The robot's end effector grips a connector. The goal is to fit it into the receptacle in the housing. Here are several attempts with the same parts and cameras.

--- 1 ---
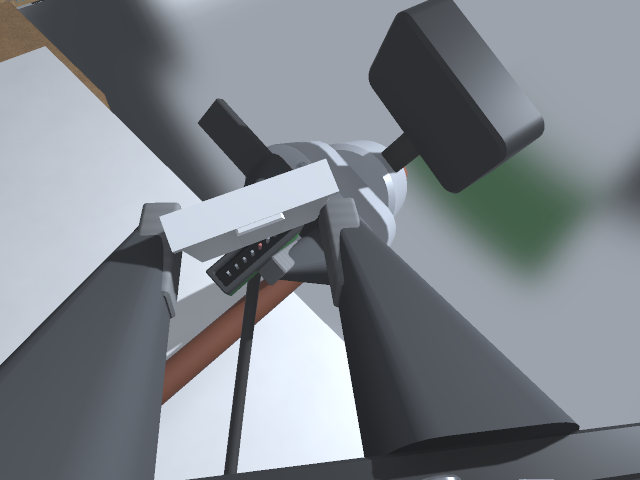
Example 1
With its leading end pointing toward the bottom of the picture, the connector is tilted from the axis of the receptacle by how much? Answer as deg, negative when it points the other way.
-1
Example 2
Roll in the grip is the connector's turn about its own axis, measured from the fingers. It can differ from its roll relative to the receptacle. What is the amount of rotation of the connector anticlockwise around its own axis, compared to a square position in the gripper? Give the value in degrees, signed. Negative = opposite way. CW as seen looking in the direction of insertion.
18
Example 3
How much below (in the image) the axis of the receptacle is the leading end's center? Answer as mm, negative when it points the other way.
-0.1
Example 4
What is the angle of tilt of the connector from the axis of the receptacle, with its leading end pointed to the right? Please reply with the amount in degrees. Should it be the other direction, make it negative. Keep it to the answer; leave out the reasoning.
1
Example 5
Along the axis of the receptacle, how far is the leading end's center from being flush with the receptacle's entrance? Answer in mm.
Hard to tell from nearly end-on: about 22 to 35 mm. A look from the side would settle it.

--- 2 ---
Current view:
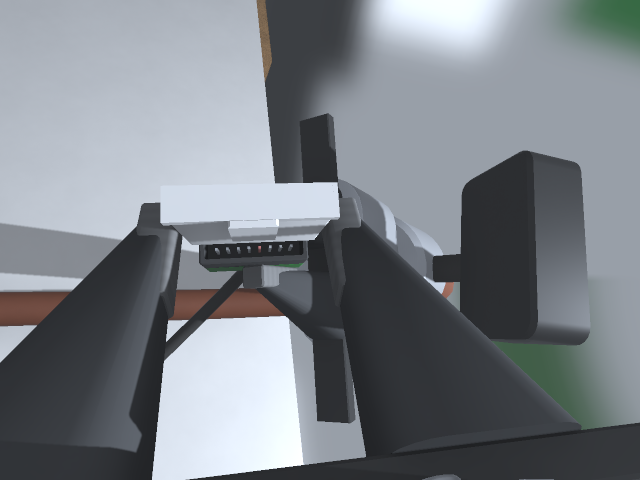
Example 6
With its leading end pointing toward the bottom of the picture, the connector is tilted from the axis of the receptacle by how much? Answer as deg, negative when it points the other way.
0
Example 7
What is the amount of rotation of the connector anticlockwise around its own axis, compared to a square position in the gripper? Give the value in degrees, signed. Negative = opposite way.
0
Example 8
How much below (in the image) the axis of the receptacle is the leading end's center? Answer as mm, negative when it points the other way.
0.0
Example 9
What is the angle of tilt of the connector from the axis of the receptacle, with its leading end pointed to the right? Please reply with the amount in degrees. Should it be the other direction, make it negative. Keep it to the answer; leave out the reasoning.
0
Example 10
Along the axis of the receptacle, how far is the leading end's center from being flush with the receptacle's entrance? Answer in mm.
Hard to tell from nearly end-on: about 20 to 33 mm. A look from the side would settle it.

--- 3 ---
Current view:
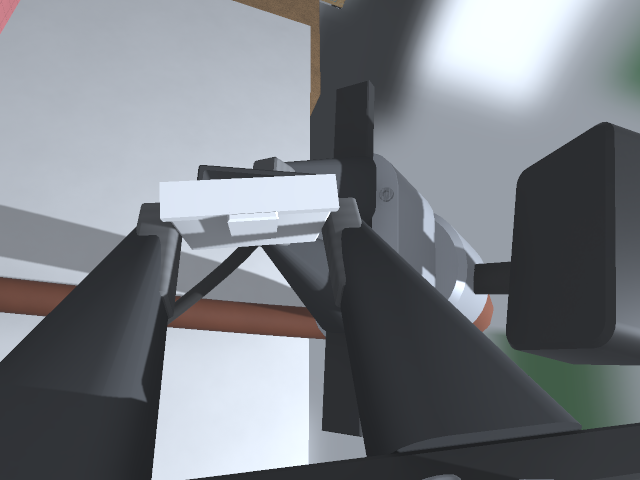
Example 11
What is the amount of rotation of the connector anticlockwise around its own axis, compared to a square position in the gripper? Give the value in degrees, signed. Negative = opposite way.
2
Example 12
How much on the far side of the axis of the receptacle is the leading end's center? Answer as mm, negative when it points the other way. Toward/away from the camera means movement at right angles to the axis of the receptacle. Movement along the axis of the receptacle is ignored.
-10.9
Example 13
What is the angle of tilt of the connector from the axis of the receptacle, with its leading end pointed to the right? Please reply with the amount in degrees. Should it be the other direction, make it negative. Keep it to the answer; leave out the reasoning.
-2
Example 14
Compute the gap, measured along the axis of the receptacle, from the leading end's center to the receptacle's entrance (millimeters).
0.7 mm

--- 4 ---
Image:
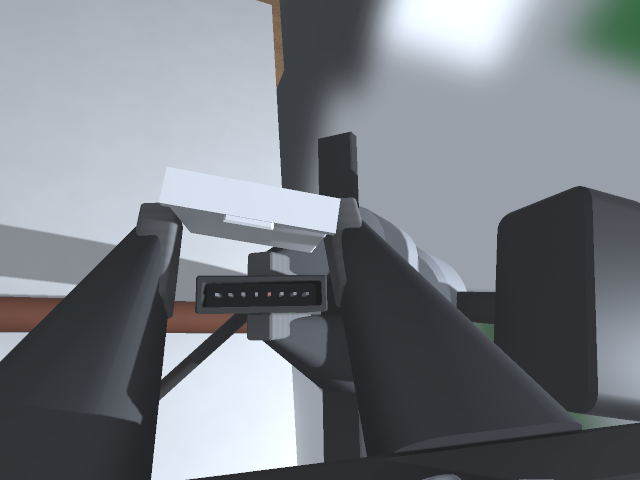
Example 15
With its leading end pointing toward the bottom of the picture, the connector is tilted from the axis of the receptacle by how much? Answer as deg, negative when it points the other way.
0
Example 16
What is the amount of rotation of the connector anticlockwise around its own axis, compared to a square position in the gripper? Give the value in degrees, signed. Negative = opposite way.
-12
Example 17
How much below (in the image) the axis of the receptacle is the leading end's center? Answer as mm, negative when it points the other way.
-13.4
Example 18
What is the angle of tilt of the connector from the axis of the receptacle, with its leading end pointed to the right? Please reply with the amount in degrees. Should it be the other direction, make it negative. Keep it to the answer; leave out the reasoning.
0
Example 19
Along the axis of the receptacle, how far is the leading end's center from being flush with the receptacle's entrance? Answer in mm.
Hard to tell from nearly end-on: about 2 to 13 mm. A look from the side would settle it.

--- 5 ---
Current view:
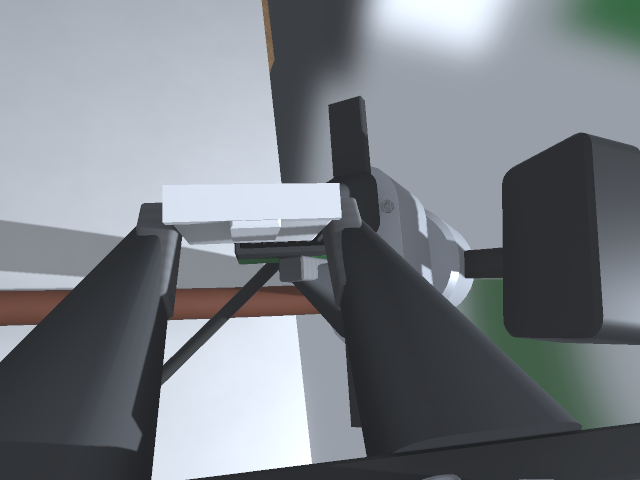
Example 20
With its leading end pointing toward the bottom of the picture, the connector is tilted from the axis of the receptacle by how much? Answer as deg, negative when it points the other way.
0
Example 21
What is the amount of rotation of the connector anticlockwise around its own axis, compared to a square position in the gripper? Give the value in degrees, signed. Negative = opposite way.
0
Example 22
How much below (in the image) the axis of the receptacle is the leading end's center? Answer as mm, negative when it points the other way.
1.2
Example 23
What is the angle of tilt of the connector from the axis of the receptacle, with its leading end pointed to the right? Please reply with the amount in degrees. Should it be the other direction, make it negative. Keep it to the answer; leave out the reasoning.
-2
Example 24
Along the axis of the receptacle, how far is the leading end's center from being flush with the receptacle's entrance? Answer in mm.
Hard to tell from nearly end-on: about 6 to 18 mm. A look from the side would settle it.

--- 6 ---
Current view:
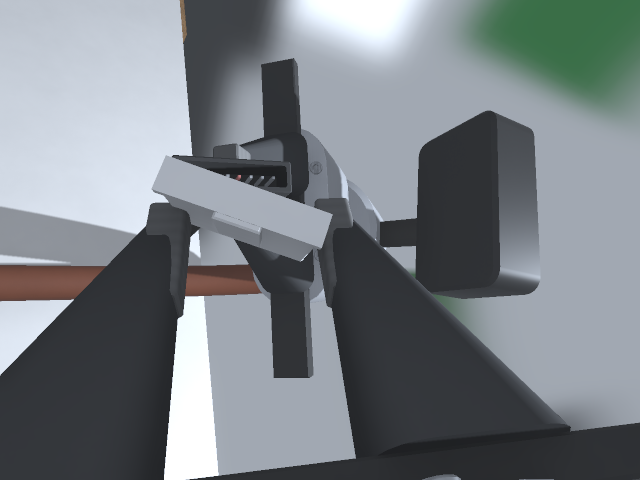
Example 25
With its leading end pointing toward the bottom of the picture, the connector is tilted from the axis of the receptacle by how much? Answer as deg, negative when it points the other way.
1
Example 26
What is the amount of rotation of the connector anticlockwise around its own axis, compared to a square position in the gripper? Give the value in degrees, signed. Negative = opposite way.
-22
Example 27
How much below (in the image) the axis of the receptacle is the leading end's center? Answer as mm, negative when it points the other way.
16.2
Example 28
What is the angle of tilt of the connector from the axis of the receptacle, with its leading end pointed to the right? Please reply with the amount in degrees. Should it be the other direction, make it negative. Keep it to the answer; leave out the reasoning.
12
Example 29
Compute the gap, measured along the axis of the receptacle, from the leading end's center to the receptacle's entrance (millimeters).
12.6 mm

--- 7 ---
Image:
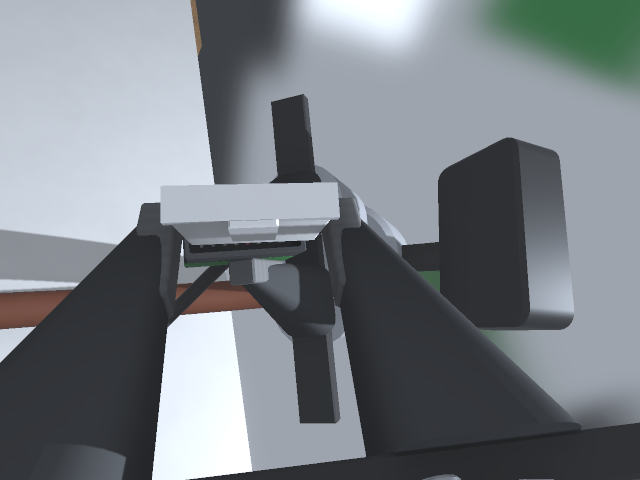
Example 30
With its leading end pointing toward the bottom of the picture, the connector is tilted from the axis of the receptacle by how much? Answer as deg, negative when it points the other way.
1
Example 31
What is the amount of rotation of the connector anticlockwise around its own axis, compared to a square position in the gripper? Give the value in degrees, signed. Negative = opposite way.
0
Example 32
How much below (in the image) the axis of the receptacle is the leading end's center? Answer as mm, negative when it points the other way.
0.0
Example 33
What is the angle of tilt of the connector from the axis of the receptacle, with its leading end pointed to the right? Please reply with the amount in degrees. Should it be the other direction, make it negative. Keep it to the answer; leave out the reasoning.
9
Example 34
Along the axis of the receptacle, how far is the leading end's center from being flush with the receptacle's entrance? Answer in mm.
Hard to tell from nearly end-on: about 7 to 19 mm. A look from the side would settle it.

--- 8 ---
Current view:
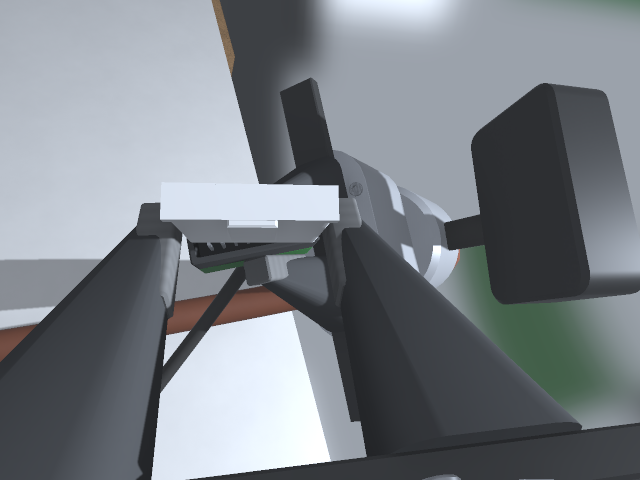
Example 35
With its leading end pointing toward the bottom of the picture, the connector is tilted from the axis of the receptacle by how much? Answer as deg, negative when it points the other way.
0
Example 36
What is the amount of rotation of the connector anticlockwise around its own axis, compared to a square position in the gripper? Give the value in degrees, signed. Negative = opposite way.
-2
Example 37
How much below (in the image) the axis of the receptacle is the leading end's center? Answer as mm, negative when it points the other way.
-0.1
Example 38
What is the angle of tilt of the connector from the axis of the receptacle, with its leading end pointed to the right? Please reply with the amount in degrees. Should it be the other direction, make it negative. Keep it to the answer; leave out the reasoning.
0
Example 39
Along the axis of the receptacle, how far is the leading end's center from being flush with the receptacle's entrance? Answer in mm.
Hard to tell from nearly end-on: about 0 to 11 mm. A look from the side would settle it.
